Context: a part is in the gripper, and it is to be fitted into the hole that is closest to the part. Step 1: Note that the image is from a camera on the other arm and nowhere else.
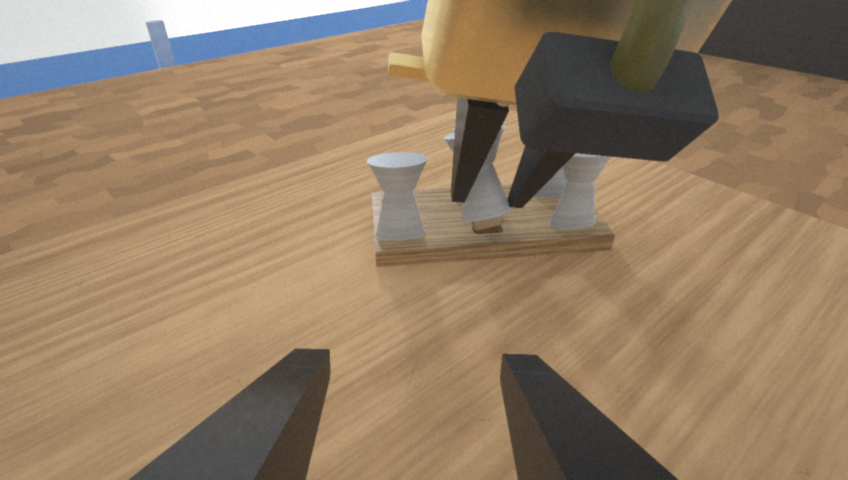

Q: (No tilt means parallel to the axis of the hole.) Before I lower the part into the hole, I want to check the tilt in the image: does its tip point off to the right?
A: Yes
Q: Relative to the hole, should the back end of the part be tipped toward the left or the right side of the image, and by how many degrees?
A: Toward the right side, 12 degrees
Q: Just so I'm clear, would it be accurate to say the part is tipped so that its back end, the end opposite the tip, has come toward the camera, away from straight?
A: No
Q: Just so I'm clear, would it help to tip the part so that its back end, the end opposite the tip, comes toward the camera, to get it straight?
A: Yes
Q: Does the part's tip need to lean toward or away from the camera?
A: It needs to lean away from the camera.
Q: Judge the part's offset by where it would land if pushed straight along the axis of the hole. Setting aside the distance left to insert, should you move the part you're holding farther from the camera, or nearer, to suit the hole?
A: Farther
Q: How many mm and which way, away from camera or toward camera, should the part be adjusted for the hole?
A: 7.8 mm away from the camera.
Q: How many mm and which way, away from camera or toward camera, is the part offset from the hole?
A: 7.8 mm toward the camera.
